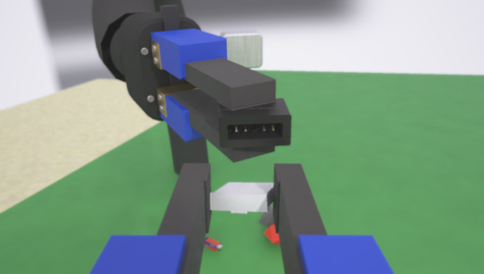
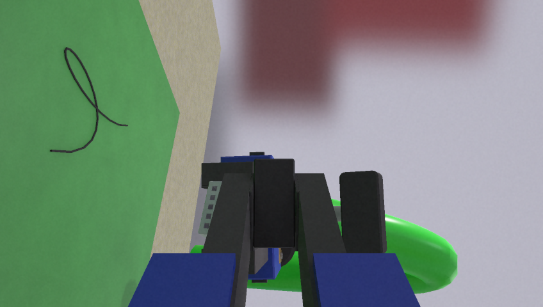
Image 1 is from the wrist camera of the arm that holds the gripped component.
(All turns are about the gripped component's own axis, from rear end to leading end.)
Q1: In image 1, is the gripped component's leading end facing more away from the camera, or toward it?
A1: Away
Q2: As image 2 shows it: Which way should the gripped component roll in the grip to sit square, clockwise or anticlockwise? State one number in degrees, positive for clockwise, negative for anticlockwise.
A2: -4
